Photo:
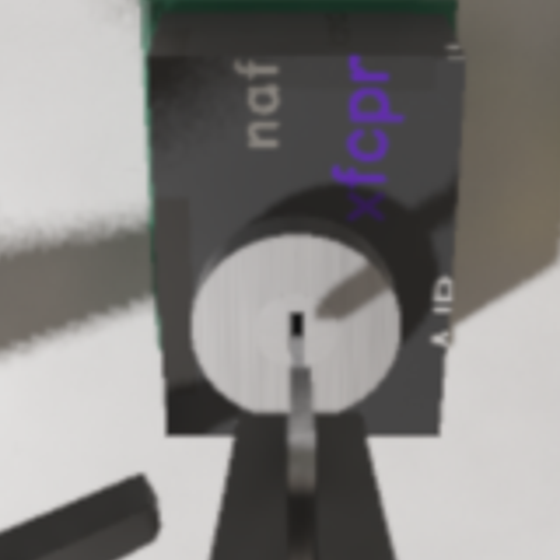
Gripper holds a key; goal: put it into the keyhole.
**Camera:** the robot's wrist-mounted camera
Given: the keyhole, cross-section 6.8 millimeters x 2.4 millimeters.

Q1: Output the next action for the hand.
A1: It's lined up and straight, so push it straight in.

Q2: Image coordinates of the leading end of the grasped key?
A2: x=297, y=344

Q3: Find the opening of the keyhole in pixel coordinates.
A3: x=296, y=330

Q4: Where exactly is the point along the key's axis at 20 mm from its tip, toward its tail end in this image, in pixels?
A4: x=298, y=418

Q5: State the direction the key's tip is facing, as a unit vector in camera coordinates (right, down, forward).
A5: [0.00, -0.56, 0.83]

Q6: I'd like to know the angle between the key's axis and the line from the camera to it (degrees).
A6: 29

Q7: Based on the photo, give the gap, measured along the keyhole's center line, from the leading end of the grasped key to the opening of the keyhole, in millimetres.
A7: 4.1

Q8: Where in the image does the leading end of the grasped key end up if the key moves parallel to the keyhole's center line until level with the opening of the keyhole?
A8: x=297, y=330

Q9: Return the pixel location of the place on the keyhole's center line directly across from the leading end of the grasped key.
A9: x=296, y=344
